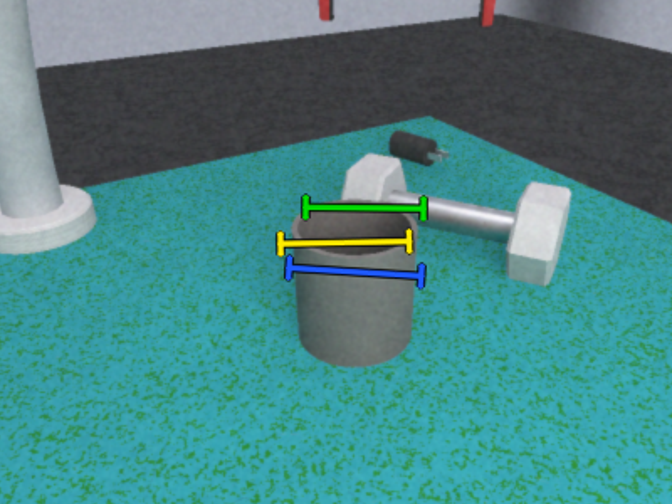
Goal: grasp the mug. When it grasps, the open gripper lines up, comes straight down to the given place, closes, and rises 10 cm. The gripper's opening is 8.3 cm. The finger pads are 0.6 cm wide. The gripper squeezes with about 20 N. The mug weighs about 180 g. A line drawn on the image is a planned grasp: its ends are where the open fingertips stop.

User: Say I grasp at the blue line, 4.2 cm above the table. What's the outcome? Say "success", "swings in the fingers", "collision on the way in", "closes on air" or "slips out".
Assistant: success
